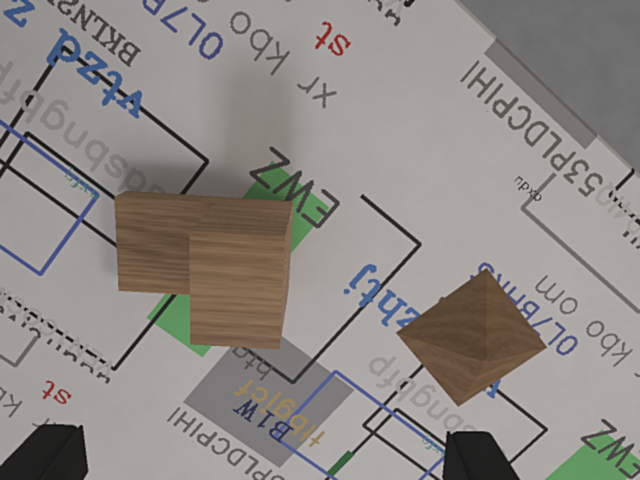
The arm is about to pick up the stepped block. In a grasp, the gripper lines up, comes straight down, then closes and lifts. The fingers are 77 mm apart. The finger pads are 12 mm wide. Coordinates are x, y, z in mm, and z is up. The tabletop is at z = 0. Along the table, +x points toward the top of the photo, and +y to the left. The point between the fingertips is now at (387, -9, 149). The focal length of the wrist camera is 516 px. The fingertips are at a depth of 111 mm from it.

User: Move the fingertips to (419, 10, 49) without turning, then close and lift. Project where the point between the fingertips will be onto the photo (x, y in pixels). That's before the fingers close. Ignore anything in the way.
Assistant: (239, 207)

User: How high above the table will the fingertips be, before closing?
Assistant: 49 mm

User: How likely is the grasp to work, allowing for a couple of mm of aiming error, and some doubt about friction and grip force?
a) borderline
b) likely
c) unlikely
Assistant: c

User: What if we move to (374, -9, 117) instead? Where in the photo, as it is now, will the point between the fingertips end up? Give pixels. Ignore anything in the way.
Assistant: (278, 414)

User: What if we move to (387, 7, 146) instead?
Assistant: (194, 439)
